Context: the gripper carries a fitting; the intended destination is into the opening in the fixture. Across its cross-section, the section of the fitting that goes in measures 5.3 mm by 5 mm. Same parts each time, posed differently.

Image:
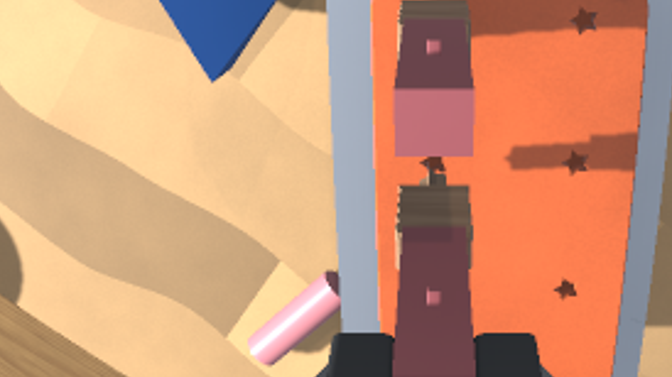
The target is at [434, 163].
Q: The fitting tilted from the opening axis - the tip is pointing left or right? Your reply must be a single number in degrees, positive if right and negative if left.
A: 0
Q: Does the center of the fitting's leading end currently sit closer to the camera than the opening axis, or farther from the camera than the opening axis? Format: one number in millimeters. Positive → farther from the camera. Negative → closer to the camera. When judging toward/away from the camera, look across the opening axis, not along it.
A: 0
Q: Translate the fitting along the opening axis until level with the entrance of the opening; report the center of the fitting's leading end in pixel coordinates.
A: [434, 163]
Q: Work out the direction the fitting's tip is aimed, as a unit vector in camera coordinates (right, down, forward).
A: [0.00, -0.42, 0.91]

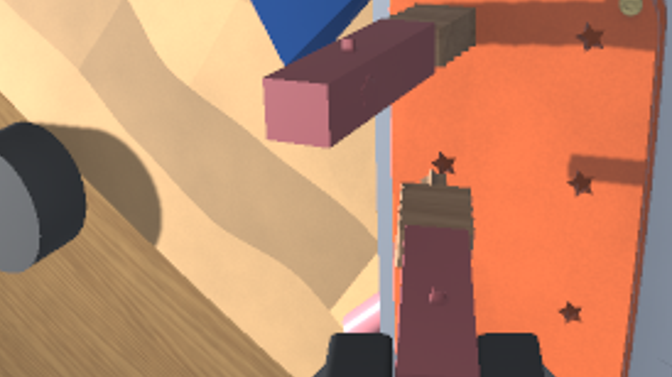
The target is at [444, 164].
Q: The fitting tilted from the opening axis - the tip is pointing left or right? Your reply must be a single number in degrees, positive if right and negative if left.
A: -21
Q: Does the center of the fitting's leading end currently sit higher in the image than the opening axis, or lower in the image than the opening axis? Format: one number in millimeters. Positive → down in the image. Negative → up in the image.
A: -2
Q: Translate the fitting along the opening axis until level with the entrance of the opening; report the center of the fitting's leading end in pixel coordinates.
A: [456, 158]
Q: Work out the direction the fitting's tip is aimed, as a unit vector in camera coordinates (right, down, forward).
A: [0.00, -0.42, 0.91]

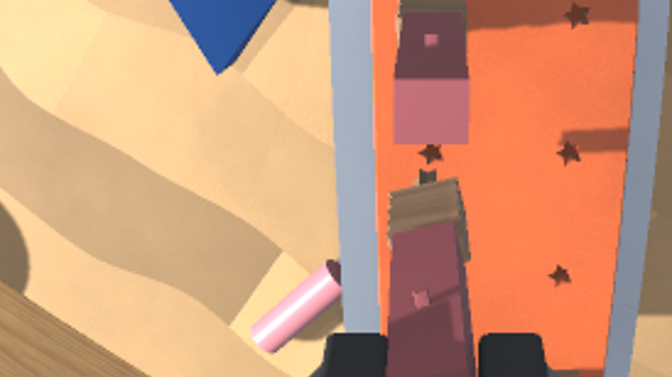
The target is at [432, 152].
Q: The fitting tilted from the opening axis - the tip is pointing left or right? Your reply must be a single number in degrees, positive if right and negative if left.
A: -1
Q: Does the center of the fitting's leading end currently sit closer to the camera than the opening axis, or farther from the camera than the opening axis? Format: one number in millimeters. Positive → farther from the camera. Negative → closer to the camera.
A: -1
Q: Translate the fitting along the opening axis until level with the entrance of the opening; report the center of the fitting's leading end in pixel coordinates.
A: [427, 149]
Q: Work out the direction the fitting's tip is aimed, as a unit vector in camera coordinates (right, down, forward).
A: [-0.02, -0.42, 0.91]

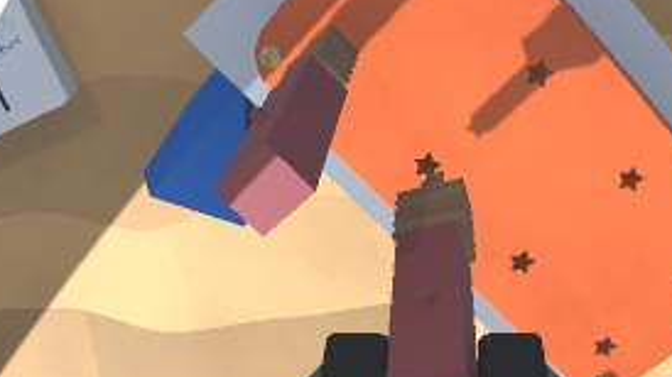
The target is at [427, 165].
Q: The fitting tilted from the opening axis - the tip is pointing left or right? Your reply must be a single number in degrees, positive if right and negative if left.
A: -1
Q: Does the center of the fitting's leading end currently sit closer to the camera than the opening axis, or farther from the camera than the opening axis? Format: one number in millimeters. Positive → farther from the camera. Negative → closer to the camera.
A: 0
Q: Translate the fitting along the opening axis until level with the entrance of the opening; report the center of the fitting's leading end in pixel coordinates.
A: [434, 166]
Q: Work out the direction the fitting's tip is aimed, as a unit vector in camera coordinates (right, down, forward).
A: [0.00, -0.42, 0.91]

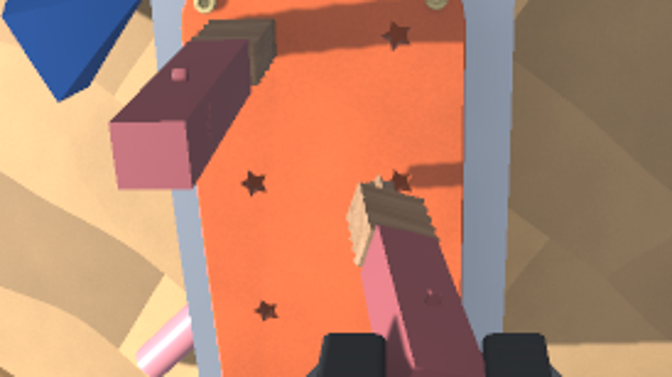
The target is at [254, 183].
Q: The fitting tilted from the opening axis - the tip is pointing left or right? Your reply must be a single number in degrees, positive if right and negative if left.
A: -9
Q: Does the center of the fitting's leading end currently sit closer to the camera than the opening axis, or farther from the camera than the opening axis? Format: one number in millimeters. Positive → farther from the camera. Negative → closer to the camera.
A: -9
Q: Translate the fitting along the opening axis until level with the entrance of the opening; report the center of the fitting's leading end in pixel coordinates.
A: [379, 179]
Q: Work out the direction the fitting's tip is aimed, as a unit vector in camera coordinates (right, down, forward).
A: [-0.17, -0.40, 0.90]

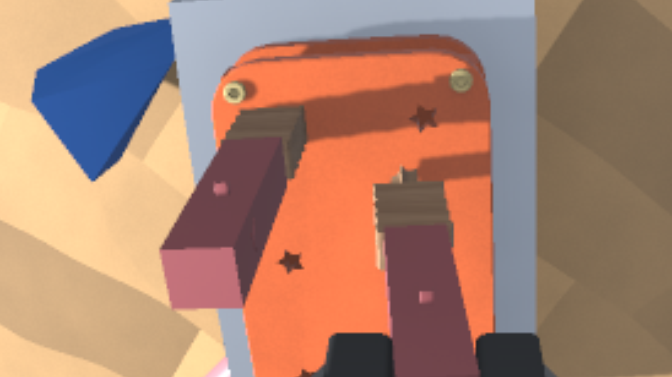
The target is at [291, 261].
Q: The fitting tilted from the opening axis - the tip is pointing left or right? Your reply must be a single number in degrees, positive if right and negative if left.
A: -5
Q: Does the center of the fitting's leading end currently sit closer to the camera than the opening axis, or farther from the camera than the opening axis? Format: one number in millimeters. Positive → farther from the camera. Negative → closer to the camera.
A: -25
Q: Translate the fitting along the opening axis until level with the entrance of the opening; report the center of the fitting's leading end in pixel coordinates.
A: [405, 173]
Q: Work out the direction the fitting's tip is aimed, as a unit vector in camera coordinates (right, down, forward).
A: [-0.09, -0.43, 0.90]
